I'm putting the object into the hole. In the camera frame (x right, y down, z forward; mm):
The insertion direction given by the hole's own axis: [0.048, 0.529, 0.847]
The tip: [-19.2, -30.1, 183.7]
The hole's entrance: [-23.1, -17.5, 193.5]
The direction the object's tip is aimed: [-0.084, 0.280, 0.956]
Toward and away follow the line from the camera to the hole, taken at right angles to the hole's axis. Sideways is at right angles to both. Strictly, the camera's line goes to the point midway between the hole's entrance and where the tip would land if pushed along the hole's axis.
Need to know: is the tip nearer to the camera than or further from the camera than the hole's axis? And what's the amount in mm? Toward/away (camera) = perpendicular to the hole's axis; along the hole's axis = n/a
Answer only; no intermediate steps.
4.3 mm further
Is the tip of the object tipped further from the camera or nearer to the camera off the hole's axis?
Further
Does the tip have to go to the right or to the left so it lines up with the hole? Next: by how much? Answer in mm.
5.7 mm left
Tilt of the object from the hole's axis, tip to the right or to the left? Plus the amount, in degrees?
4 degrees left
